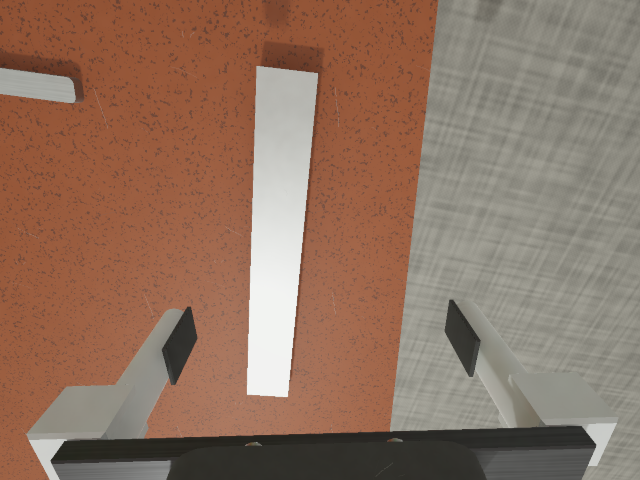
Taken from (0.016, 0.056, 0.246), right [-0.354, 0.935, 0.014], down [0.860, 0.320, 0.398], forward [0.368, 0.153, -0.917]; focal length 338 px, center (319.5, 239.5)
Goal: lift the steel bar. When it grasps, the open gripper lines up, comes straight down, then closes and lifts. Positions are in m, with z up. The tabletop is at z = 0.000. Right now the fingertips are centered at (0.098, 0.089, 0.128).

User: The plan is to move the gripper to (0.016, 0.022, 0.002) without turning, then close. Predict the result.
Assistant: It swings in the fingers, since they grip too far from its center of mass.

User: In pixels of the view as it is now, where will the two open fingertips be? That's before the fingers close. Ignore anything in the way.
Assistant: (182, 73) and (348, 69)

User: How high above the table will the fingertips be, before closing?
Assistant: 0.002 m

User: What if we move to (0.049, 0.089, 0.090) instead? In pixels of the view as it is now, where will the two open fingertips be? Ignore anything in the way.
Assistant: (243, 192) and (469, 186)

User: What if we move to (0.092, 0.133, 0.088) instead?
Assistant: (301, 290) and (496, 285)

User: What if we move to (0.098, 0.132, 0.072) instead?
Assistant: (296, 284) and (476, 279)

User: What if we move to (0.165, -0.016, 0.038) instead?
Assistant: (65, 273) and (219, 269)
